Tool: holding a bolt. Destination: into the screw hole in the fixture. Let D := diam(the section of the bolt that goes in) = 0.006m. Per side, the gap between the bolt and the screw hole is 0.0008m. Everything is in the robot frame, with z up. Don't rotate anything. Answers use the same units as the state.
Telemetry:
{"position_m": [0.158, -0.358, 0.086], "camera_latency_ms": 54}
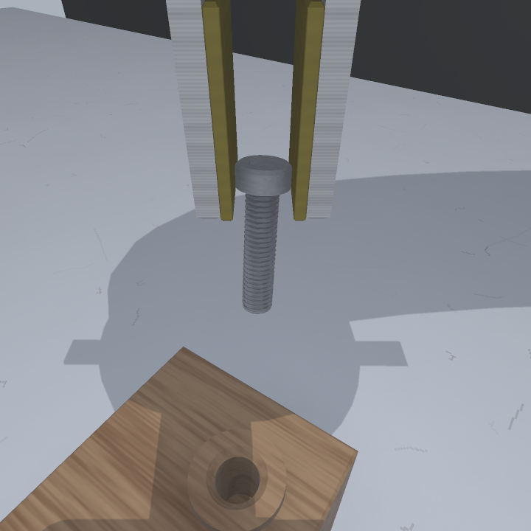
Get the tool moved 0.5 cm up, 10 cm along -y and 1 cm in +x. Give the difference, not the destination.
[0.010, -0.100, 0.005]
